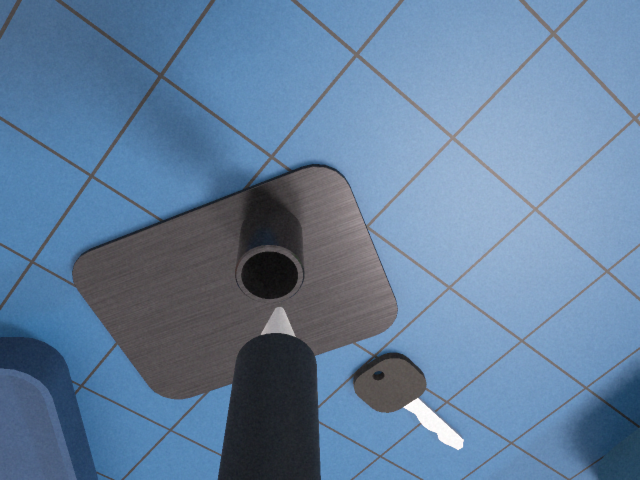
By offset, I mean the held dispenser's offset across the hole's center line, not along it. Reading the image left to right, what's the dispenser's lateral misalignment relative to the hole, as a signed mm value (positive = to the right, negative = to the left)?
+2.6 mm
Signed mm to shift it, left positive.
2.6 mm
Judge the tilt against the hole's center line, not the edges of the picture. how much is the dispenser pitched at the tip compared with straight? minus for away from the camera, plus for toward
-3°
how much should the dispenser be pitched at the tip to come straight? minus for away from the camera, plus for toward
+3°
